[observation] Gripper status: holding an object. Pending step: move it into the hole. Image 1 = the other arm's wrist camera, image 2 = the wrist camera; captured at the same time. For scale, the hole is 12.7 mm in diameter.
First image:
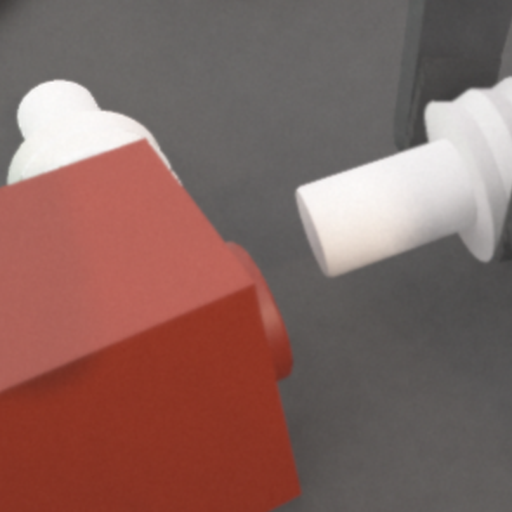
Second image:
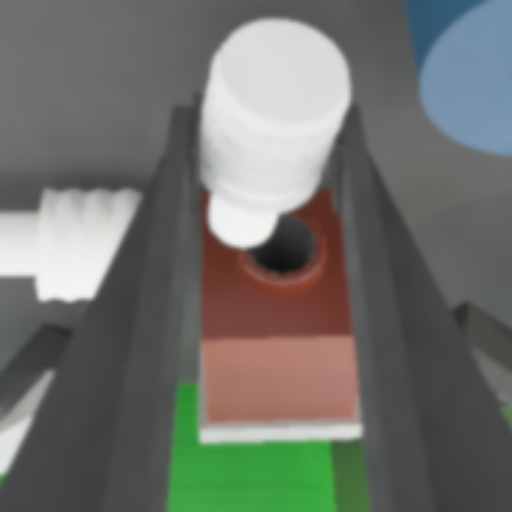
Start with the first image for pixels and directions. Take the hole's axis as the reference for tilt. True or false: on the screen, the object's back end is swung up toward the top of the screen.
False
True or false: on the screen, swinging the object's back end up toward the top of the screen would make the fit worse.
False
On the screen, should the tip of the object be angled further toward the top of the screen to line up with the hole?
No
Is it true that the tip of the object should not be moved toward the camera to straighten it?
No
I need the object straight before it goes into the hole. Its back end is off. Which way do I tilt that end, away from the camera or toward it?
Away from the camera.
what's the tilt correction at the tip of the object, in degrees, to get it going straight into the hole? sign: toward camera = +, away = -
+9°
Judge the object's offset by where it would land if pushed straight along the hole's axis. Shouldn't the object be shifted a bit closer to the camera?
Yes
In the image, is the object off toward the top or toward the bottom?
Top
